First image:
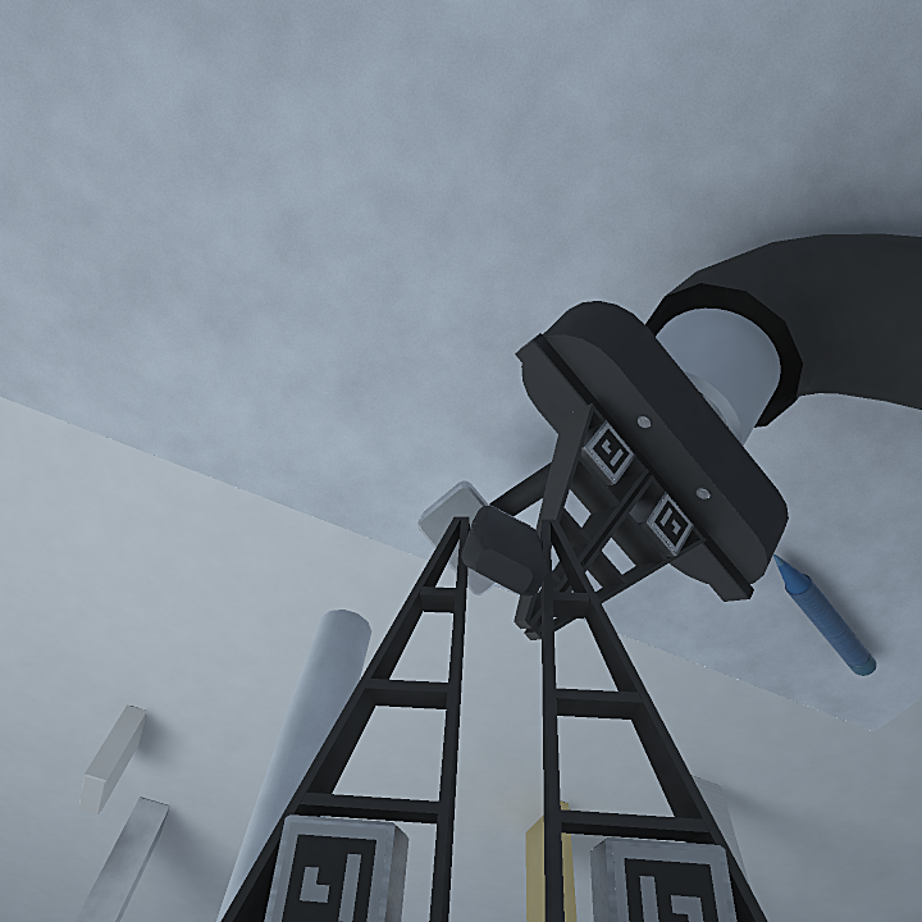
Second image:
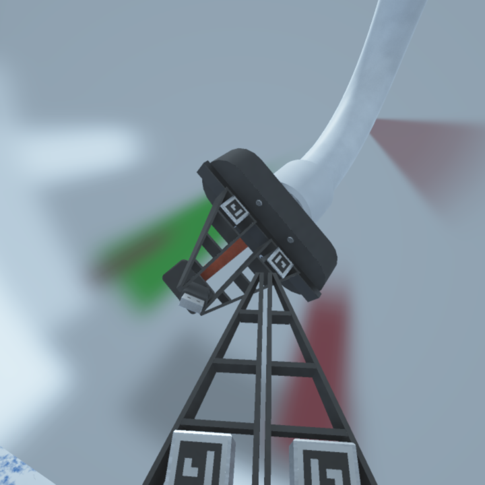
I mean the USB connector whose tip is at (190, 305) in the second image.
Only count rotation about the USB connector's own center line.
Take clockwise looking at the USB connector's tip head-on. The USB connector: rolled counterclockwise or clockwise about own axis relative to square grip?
counterclockwise
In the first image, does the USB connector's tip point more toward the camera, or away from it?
away
